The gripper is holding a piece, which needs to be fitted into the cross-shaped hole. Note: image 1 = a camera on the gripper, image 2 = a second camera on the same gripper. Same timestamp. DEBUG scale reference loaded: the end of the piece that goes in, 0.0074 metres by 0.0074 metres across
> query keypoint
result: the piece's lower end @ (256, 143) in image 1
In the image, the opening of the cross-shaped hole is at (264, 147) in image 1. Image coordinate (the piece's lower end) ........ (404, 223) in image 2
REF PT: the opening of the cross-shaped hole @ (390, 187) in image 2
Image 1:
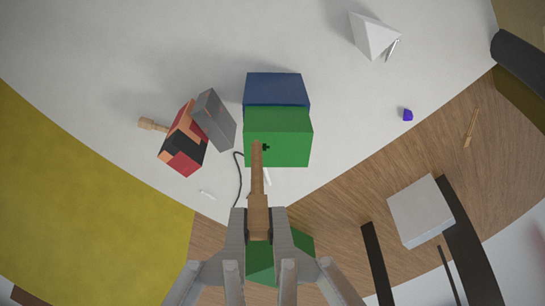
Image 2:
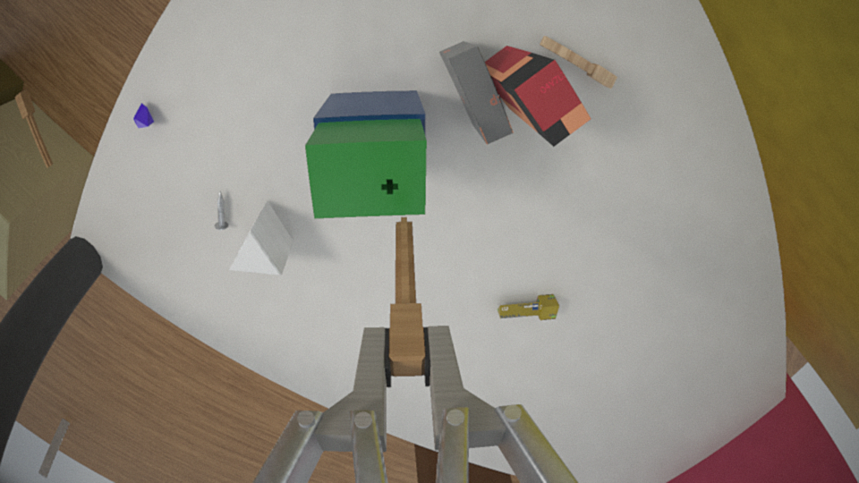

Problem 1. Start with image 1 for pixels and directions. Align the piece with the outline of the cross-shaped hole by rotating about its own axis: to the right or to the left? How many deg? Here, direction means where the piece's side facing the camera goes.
0 degrees
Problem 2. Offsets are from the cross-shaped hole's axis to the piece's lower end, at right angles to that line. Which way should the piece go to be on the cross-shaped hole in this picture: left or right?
right
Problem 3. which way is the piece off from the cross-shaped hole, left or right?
left
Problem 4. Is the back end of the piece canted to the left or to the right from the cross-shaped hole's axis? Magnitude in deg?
2 degrees right
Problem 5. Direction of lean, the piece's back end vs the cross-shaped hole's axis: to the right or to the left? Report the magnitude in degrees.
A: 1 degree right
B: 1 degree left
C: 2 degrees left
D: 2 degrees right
D
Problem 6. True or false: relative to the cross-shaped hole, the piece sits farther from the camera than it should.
False
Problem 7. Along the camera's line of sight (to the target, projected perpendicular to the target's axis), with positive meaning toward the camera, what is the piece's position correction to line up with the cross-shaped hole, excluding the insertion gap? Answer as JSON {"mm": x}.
{"mm": -12.9}
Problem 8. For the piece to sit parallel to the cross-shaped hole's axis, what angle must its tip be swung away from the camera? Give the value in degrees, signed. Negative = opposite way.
-5
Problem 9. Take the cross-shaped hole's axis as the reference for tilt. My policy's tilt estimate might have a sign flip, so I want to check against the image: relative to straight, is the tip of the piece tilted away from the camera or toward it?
The tip is tilted away from the camera.
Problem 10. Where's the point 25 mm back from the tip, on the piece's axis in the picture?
(256, 166)
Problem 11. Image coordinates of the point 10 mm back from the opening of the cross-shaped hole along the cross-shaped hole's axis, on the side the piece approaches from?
(264, 156)
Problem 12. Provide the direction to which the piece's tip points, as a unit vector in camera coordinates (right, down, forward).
[-0.06, -0.60, 0.80]
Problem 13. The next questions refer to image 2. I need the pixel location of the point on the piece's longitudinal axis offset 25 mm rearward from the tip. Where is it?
(404, 259)
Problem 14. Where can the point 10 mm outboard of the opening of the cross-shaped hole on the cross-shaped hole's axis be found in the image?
(390, 196)
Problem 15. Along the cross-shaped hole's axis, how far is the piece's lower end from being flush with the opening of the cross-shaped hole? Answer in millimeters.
11.6 mm
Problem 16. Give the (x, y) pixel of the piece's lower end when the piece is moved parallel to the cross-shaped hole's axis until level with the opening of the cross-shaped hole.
(403, 211)
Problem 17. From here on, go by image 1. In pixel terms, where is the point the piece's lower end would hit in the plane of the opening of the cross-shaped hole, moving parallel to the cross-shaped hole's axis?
(256, 134)
